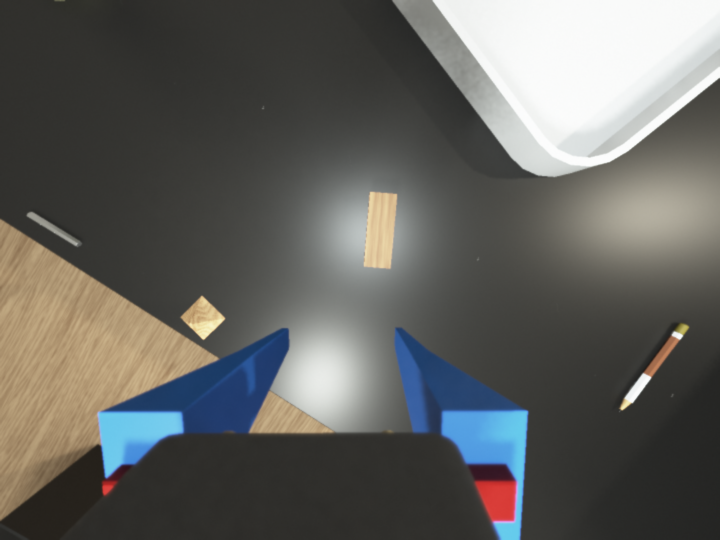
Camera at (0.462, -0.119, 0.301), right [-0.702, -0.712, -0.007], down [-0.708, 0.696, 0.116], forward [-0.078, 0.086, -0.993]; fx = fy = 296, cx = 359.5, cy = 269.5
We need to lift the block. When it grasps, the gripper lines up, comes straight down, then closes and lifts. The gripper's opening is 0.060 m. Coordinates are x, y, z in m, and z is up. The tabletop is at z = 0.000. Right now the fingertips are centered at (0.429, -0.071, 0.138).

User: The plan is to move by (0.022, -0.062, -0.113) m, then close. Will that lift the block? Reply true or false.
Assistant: false
